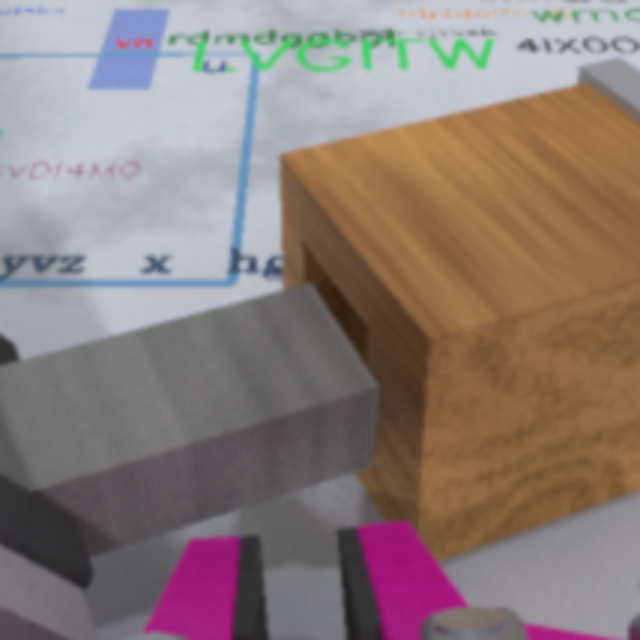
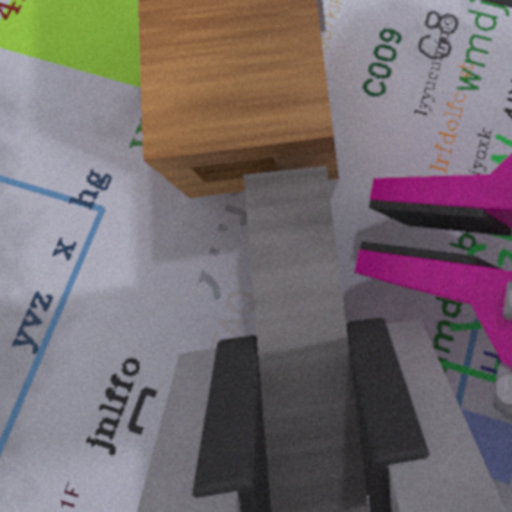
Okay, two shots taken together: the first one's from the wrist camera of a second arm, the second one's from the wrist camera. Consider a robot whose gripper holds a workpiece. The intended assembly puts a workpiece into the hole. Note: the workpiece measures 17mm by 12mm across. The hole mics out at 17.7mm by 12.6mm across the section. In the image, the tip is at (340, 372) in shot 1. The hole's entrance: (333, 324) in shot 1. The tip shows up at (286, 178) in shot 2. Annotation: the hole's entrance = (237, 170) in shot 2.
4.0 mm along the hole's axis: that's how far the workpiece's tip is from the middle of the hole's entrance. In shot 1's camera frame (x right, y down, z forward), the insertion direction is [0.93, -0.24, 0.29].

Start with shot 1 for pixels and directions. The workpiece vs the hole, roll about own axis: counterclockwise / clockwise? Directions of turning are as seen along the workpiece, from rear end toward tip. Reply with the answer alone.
Clockwise
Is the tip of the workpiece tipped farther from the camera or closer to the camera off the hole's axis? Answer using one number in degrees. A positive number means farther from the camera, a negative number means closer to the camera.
0
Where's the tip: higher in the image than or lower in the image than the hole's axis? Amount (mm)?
Lower, 5 mm
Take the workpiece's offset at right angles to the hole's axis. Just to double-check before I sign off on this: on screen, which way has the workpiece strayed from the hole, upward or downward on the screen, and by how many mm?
Downward, 5 mm
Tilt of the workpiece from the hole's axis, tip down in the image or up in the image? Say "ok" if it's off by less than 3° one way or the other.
ok
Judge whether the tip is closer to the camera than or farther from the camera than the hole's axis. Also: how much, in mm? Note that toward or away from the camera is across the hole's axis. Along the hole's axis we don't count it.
Closer, 10 mm
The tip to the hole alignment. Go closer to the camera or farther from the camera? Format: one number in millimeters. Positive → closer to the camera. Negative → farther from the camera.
-10
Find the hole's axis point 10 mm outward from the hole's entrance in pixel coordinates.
(253, 347)
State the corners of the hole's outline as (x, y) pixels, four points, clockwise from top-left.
(302, 240), (367, 326), (365, 412), (304, 323)
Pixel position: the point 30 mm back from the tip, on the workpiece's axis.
(68, 453)
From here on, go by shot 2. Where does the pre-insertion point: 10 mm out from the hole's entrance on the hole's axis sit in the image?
(241, 214)
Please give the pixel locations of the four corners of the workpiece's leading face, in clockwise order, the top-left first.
(243, 175), (326, 166), (325, 181), (249, 189)
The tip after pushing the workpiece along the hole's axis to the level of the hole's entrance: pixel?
(284, 160)
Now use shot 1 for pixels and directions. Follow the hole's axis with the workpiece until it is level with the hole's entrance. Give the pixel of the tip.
(374, 362)
